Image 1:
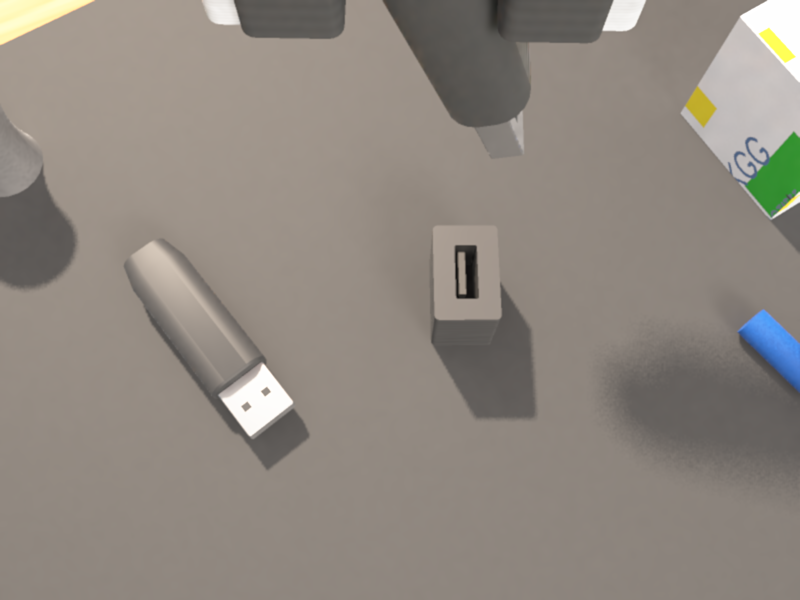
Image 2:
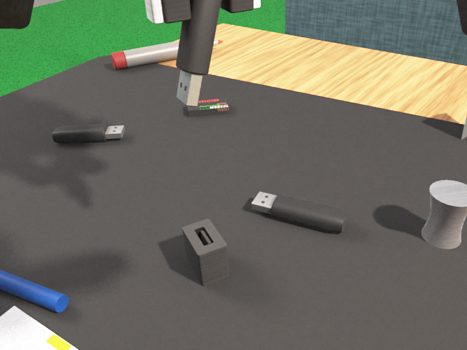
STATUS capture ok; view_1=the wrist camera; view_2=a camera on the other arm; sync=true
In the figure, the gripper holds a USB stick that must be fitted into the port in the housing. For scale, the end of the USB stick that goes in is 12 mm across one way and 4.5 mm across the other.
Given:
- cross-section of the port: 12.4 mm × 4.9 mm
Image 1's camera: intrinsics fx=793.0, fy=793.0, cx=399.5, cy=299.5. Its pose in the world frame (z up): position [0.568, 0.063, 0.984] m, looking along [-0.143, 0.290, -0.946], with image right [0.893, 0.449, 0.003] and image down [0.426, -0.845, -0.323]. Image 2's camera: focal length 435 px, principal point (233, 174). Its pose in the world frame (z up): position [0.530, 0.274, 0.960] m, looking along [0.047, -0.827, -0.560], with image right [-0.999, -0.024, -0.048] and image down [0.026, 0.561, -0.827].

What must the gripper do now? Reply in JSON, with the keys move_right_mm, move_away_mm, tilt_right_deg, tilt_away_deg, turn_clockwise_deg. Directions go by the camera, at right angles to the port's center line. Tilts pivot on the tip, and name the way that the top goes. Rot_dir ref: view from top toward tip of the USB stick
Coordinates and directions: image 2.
{"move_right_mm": 0.7, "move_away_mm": -2.8, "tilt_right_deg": -16, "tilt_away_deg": -11, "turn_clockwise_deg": -2}
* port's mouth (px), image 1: (466, 271)
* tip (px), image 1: (506, 116)
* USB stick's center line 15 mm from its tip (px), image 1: (482, 61)
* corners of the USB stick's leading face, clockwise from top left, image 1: (488, 78), (521, 73), (524, 155), (490, 159)
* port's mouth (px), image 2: (203, 236)
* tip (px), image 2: (186, 102)
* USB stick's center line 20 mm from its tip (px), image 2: (195, 48)
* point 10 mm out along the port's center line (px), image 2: (201, 219)
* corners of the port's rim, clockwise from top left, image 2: (193, 229), (203, 226), (214, 242), (204, 246)
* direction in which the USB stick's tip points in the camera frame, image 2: [-0.20, 0.91, 0.35]
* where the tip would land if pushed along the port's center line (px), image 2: (201, 232)
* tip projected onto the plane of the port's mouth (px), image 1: (466, 284)
